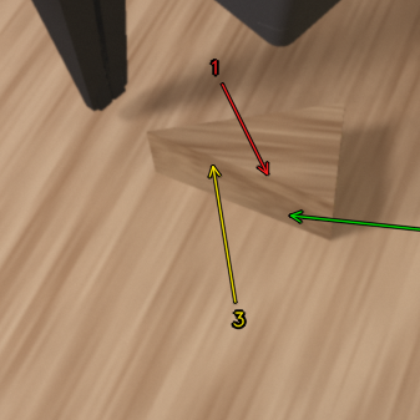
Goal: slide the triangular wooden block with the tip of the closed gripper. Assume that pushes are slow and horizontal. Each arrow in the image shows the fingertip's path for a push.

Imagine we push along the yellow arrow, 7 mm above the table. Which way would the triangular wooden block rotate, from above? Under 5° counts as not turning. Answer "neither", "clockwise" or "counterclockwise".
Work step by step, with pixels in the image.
The push goes from (235, 302) to (213, 166).
In the image, it goes mostly up.
The center of mass is at (274, 165). Projected to the push's height, it's at (275, 174).
The push's line passes left of the center of mass.
Pushing up, left of the center of mass, turns it clockwise.
Answer: clockwise
